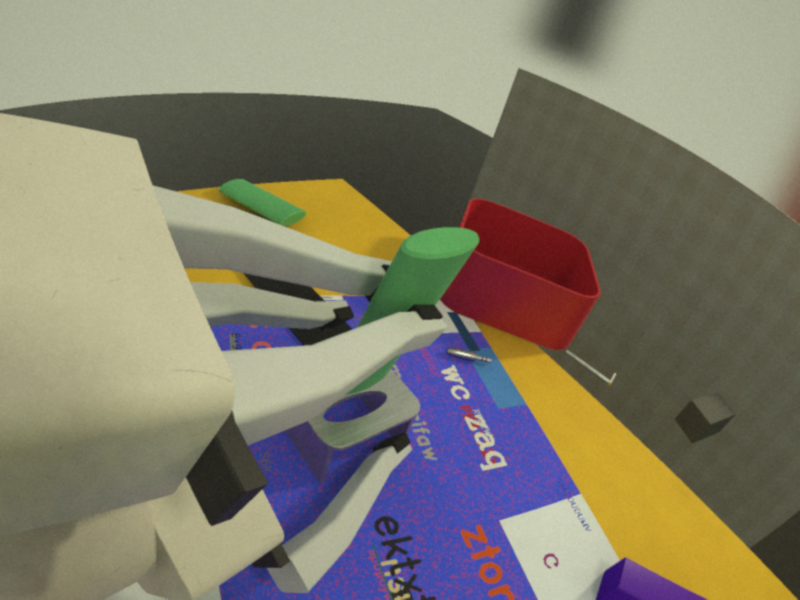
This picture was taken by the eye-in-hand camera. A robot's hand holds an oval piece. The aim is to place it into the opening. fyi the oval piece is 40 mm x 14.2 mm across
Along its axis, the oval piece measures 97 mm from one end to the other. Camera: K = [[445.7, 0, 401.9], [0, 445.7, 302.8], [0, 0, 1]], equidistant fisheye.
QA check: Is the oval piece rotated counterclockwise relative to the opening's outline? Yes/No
Yes

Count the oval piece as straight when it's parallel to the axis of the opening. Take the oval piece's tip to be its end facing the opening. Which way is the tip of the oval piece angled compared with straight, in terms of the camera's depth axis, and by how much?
Away from the camera, 9°

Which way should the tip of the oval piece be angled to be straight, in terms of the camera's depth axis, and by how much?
Toward the camera, 9°

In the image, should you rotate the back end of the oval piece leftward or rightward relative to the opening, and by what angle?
Leftward, 9°

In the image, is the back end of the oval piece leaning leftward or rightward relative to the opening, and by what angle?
Rightward, 9°

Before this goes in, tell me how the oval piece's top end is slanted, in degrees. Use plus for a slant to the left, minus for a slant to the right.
-9°

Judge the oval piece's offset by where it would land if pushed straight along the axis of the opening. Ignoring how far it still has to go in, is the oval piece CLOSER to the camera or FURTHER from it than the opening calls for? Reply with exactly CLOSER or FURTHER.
FURTHER

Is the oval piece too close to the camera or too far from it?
Too far

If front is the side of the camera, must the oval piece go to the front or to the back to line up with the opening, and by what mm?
To the front, 3.4 mm.

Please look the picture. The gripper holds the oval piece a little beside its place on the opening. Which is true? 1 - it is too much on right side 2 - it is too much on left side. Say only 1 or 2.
2
